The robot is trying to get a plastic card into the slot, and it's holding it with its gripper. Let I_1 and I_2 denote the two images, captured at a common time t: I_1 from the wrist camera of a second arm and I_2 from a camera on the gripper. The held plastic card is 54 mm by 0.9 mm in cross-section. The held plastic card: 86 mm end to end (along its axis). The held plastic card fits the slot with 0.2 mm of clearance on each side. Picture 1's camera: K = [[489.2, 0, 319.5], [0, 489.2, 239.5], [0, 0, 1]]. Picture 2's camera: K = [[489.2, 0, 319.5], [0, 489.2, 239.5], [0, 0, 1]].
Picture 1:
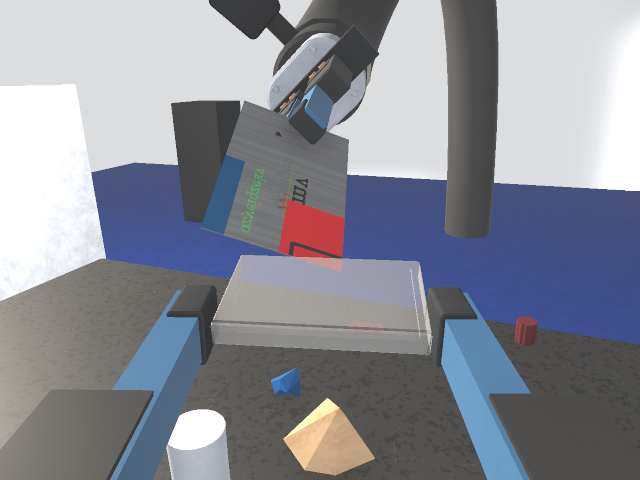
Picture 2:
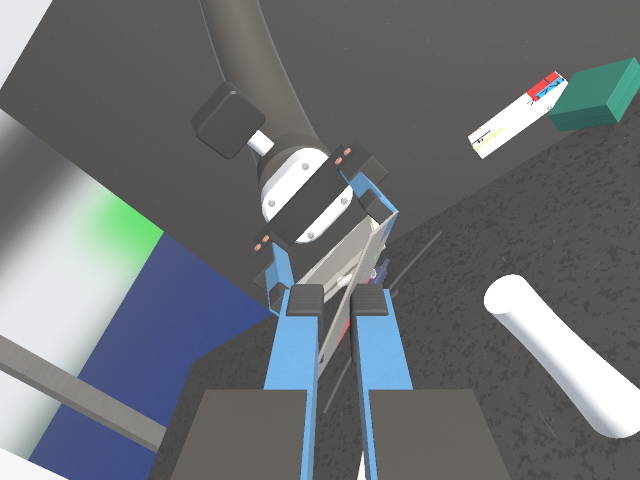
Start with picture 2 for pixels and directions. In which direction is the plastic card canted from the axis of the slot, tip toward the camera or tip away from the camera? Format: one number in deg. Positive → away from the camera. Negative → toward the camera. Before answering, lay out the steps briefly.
Tip at [372, 269]
50 mm back along its center line: [353, 297]
If it were straight, that would be at [383, 329]
The difference has a component of 30.7 px toward the camera
At about 2.73 px/mm, that's 30.7 / 2.73 = 11.2 mm
Its rear end leans asin(11.2 / 50) = 13° that way, so its tip points away from the camera
Answer: +13
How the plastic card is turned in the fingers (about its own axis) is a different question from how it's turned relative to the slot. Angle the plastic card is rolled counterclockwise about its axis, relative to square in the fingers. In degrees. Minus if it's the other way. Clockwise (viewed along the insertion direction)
-23
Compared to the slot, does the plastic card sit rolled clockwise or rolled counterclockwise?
Counterclockwise
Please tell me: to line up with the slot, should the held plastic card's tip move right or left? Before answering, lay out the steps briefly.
Tip at [372, 269], slot at [333, 286]
Gap along the axis ≈ 12.3 mm
Pushed straight in, it lands at [370, 258]
Its miss has a component of 39.0 px right
Scale that way ≈ 2.21 px/mm
Offset = 39.0 / 2.21 = 17.6 mm
Answer: Left
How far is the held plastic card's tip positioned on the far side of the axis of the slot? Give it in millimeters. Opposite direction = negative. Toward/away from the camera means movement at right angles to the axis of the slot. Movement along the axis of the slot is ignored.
-12.2
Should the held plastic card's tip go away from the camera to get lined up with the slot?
Yes
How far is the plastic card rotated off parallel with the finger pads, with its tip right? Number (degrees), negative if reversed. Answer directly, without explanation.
+11
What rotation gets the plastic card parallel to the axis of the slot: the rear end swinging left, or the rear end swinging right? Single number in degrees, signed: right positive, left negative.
+10
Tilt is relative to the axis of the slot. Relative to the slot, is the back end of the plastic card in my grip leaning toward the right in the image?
No
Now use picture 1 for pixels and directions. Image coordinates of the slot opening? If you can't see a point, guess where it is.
[329, 265]
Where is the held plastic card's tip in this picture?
[273, 250]
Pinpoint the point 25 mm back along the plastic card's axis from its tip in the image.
[281, 204]
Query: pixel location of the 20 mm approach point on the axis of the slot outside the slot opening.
[332, 237]
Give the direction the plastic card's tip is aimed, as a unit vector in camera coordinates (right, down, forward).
[-0.07, 0.72, -0.69]
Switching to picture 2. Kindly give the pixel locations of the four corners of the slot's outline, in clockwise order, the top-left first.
[293, 321], [373, 247], [375, 249], [295, 322]
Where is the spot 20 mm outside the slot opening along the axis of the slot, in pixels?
[333, 306]
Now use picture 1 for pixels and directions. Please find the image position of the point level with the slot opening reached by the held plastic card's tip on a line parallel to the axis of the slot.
[267, 268]
